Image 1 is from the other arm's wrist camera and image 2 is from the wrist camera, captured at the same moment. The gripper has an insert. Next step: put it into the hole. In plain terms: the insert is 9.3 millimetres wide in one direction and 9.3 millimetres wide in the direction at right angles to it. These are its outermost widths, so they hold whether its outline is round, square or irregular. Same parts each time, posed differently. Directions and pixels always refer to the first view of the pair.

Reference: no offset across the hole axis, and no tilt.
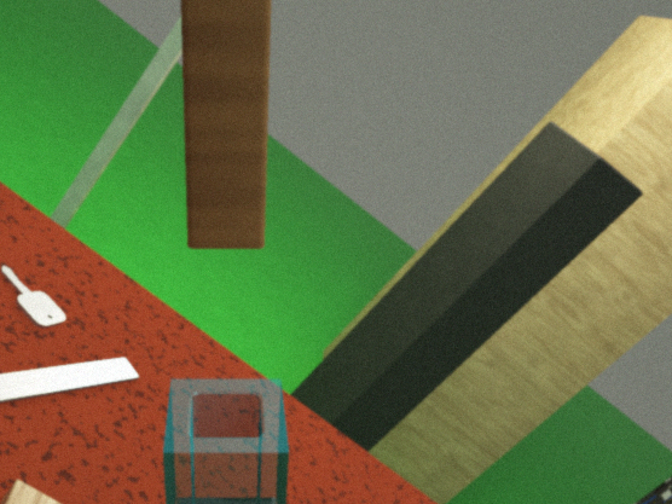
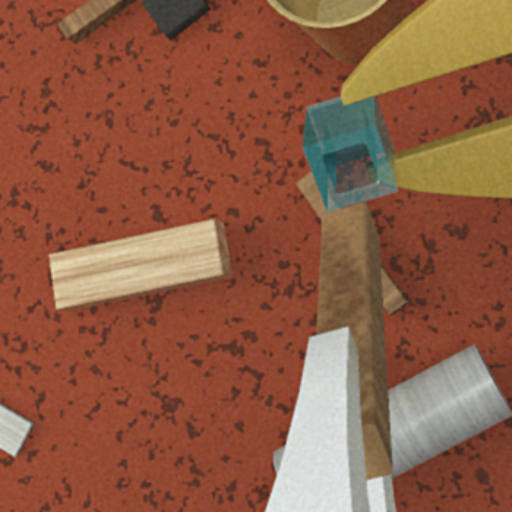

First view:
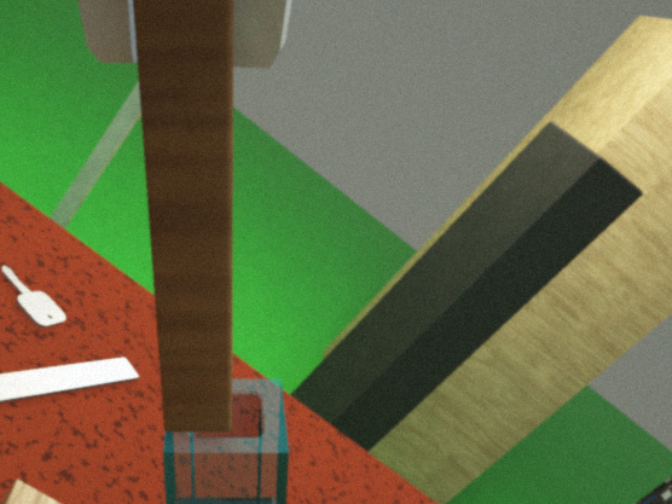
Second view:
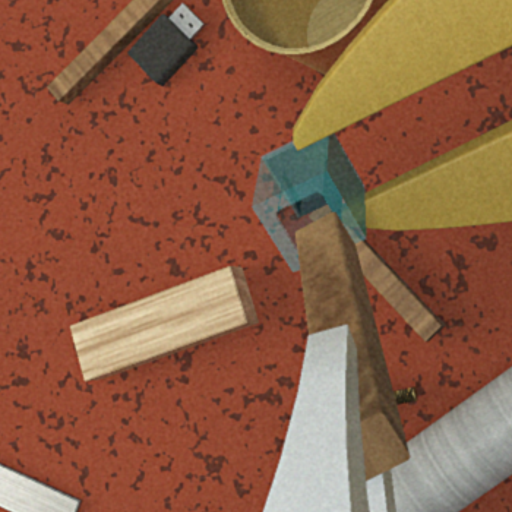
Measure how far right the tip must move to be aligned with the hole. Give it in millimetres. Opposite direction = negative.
3.9
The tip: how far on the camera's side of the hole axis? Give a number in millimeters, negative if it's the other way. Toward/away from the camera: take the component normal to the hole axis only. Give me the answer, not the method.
1.6
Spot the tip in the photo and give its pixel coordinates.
(198, 408)
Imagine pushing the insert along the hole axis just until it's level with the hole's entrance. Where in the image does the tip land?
(199, 420)

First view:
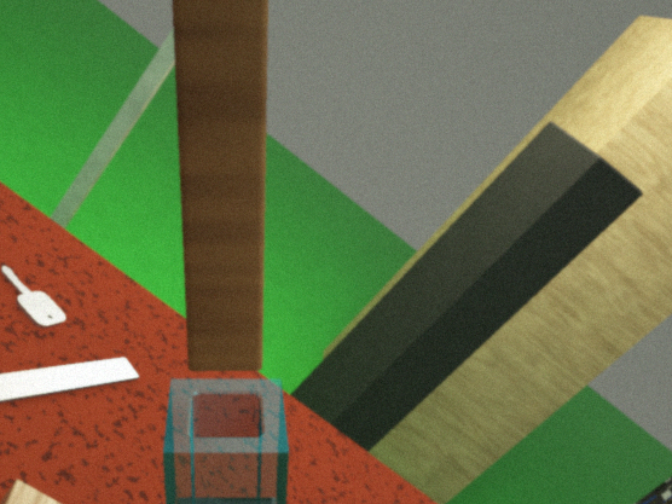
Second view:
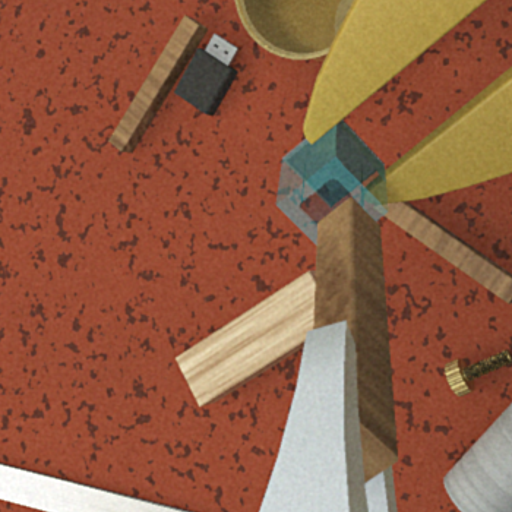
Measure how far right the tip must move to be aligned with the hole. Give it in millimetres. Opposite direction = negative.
0.1
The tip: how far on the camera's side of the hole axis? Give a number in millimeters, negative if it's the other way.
4.7
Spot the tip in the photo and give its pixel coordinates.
(225, 350)
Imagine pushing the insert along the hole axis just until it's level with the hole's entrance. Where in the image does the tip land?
(225, 434)

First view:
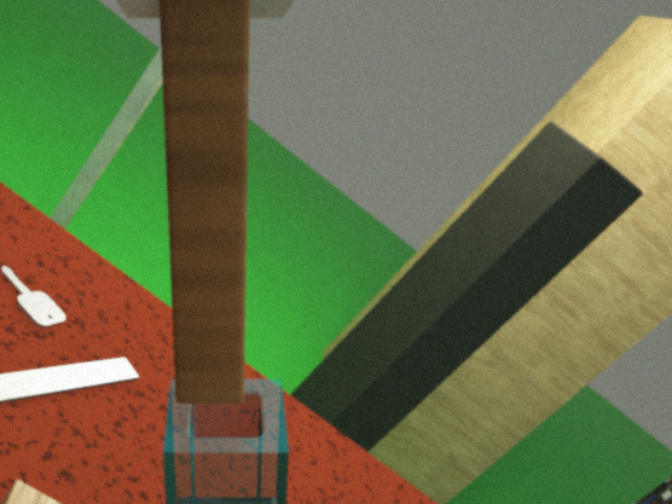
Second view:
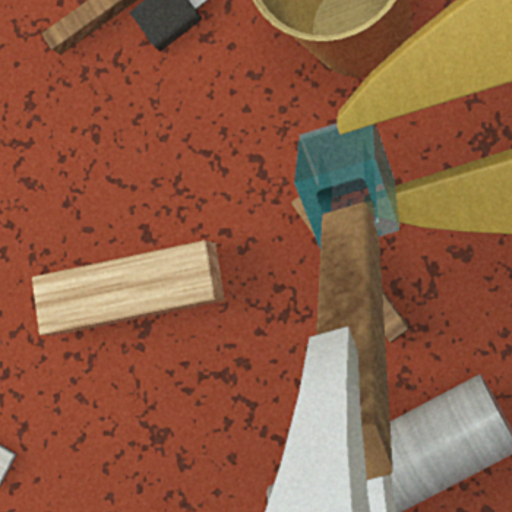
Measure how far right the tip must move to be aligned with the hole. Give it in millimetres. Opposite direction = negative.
2.2
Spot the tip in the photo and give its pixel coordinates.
(210, 383)
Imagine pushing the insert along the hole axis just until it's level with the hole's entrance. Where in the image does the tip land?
(210, 413)
